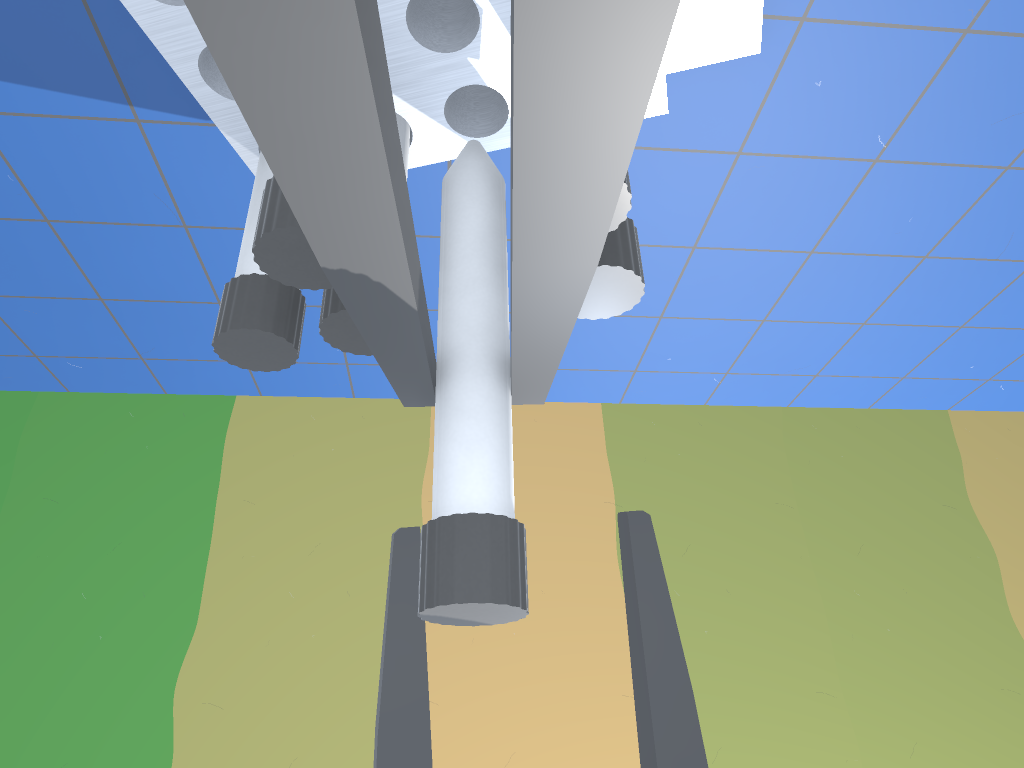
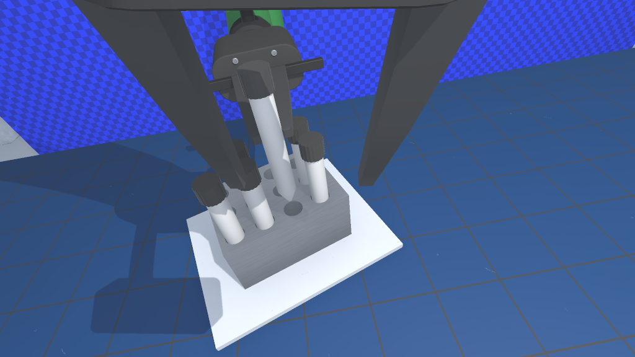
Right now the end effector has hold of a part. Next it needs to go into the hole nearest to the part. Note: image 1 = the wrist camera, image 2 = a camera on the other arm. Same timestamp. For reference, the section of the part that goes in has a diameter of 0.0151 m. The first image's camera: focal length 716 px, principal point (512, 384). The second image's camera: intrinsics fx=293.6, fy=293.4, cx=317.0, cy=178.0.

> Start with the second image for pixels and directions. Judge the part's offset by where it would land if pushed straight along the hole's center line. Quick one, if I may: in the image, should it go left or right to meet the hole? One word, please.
right
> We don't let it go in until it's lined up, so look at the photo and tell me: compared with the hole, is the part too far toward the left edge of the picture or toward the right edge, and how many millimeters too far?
Toward the left edge, 1 mm
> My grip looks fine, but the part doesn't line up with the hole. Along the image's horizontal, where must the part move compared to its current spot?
To the right of it.
